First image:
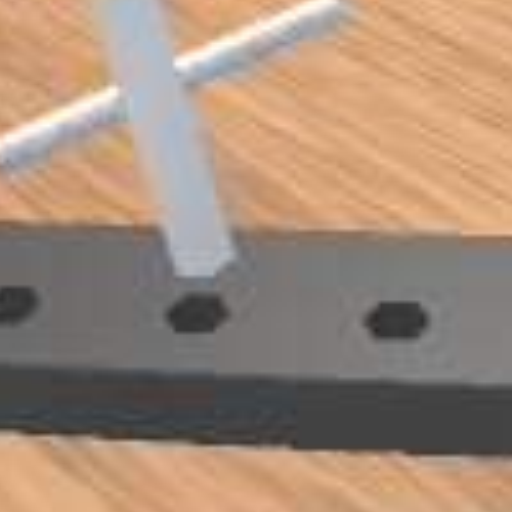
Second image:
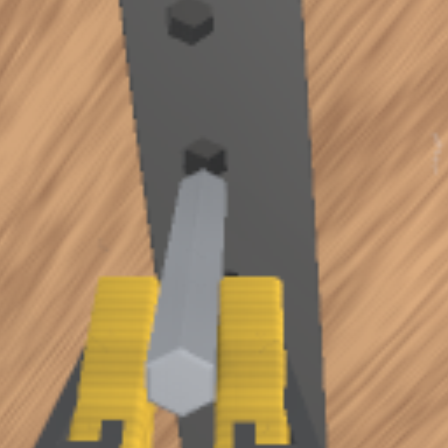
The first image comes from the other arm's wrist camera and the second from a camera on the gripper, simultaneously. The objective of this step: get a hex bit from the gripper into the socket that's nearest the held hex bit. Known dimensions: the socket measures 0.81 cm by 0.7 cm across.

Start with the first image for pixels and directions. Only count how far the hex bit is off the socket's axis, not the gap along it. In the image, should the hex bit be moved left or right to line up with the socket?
Left
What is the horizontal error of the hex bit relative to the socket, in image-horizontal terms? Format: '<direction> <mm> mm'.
right 1.8 mm
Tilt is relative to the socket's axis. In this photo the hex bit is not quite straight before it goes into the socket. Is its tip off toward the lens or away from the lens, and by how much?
Toward the lens, 3.3°
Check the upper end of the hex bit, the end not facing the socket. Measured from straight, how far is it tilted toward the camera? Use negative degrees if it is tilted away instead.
-3.3°
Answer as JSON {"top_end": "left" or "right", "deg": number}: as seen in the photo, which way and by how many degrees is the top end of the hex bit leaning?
{"top_end": "left", "deg": 8.0}
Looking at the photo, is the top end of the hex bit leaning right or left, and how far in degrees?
Left, 8.0°
